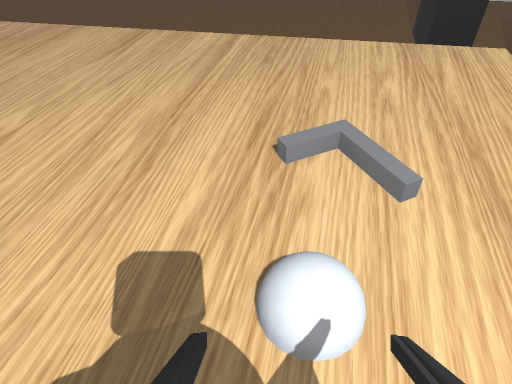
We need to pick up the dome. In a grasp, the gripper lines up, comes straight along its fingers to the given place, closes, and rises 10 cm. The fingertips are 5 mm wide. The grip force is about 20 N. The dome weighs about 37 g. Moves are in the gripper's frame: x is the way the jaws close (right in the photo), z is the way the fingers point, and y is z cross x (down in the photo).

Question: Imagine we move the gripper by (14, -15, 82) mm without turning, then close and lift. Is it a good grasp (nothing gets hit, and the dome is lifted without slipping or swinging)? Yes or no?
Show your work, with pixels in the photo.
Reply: Open fingertips: (256, 247) and (362, 248)
Their height above the table: 30 mm
Way in: clear.
Between the pads: nothing. They close 1 mm to the side of it.
Answer: No
